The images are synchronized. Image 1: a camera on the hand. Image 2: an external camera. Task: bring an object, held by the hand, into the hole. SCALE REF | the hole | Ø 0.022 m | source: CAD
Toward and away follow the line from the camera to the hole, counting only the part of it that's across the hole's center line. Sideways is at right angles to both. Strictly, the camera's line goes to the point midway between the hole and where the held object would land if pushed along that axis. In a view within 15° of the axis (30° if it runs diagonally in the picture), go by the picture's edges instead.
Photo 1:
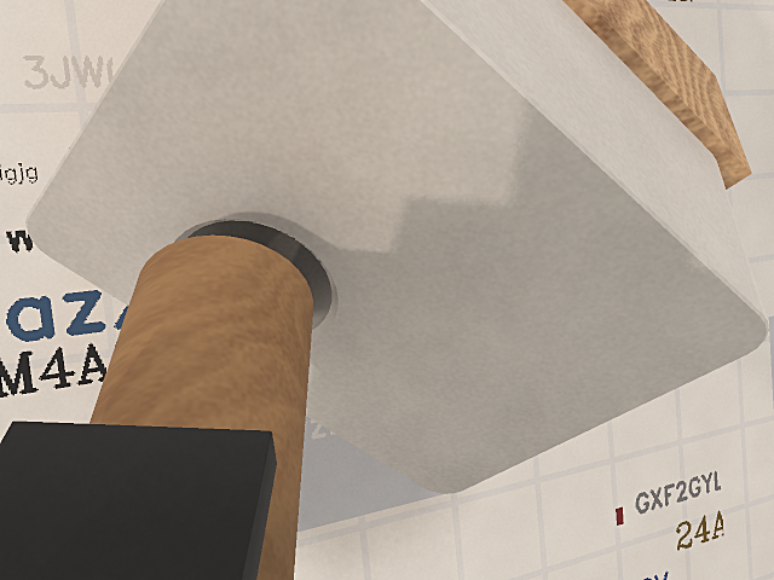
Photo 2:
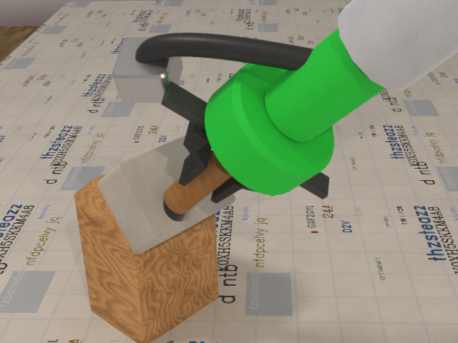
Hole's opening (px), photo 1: (251, 289)
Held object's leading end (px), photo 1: (226, 303)
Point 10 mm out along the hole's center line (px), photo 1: (229, 342)
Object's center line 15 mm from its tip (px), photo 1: (207, 398)
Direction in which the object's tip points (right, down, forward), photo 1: [-0.02, -0.68, 0.73]
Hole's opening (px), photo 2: (177, 206)
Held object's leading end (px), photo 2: (177, 200)
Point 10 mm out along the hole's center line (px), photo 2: (184, 202)
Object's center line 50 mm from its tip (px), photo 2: (217, 167)
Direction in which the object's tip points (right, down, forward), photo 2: [-0.59, 0.47, 0.66]
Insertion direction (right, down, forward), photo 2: [-0.55, 0.33, 0.77]
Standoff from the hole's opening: 8.2 mm
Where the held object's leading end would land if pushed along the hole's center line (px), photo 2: (171, 203)
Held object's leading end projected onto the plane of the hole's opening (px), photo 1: (245, 260)
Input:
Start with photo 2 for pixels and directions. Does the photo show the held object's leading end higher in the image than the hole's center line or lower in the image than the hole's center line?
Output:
Higher
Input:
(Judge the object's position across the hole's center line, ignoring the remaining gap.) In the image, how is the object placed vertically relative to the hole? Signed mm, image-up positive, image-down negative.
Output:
+4.0 mm
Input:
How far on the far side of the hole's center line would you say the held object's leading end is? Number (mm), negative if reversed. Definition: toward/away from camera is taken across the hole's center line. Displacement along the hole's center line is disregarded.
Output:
-3.3
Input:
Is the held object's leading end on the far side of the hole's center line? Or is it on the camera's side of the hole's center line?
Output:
Camera's side
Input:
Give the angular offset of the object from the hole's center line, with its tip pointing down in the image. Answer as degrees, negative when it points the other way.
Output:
6
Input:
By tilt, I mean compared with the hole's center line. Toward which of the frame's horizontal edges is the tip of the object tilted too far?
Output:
Toward the bottom edge
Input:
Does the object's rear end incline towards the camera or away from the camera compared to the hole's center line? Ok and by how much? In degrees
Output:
Away, 8°
